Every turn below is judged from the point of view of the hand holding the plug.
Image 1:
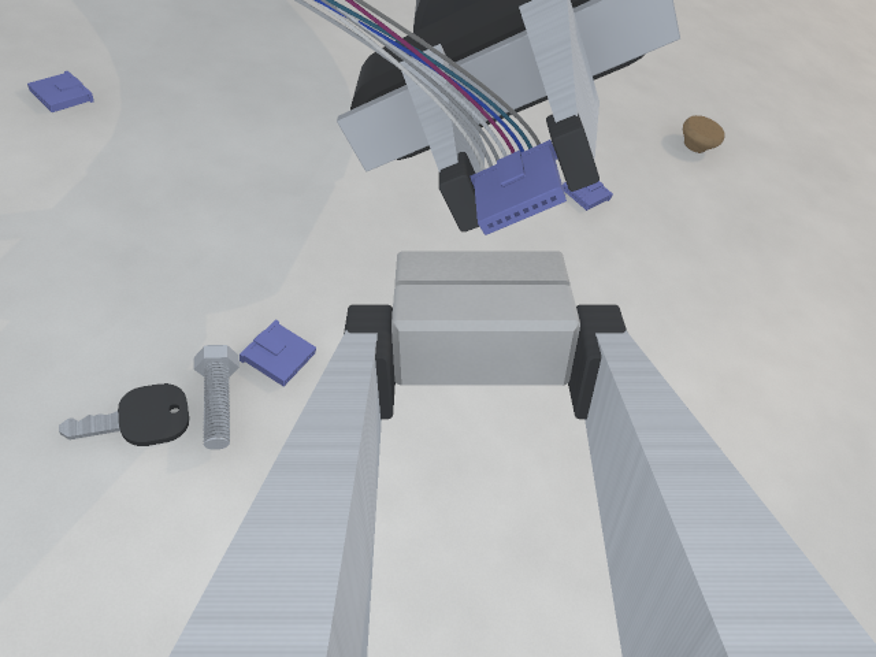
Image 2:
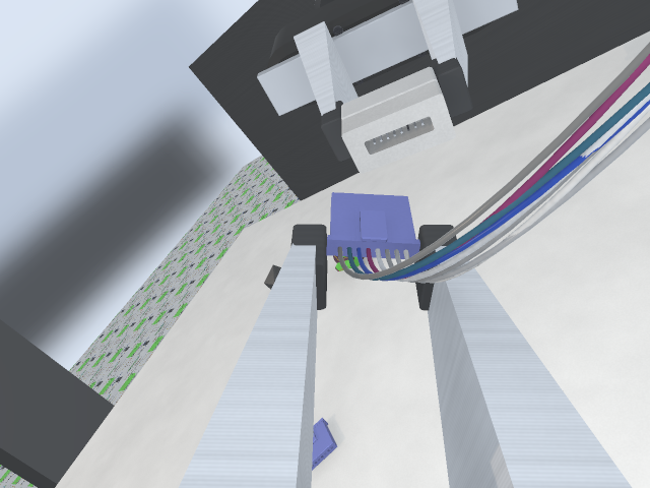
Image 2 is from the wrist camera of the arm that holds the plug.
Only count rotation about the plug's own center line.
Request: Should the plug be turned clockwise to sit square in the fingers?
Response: No

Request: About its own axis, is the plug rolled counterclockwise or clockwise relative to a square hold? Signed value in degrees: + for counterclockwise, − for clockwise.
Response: -3
